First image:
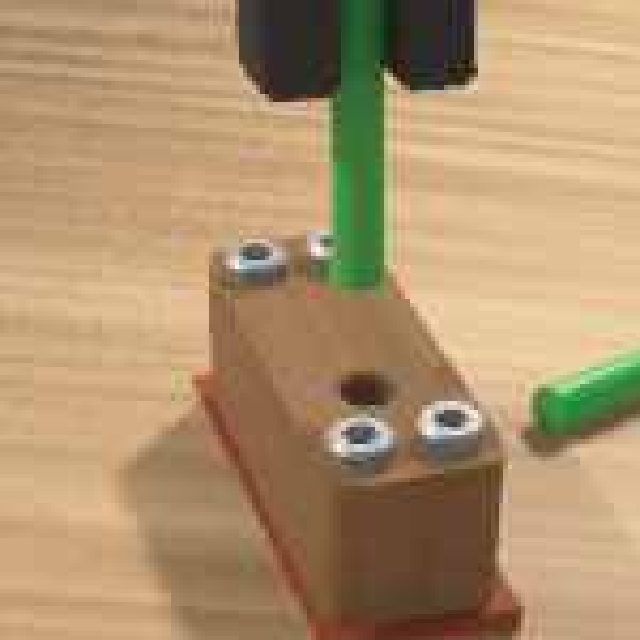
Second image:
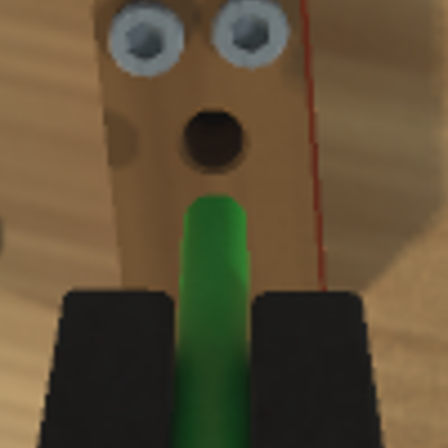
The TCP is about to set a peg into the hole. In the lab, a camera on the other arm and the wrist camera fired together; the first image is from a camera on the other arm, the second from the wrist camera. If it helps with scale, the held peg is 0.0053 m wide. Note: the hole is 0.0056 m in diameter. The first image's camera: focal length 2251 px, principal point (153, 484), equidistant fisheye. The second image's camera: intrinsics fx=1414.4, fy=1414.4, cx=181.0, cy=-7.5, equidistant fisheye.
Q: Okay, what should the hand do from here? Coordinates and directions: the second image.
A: Tilt the peg's rear end 6 deg nearer to the camera, pivoting on its leading end. Move the peg 3.9 mm nearer to the camera. Then push it straight in.
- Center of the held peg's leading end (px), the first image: (358, 279)
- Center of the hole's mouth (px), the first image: (367, 388)
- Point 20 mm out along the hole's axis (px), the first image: (371, 212)
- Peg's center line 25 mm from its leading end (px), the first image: (356, 38)
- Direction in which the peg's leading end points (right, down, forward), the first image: [0.04, 0.86, 0.50]
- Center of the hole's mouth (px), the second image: (213, 140)
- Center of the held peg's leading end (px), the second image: (215, 222)
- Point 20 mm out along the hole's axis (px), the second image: (212, 219)
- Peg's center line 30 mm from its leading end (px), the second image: (211, 427)
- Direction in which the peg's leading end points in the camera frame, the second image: [0.03, -0.30, 0.95]
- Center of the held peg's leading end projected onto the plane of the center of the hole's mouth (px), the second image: (215, 180)
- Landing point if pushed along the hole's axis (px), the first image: (356, 368)
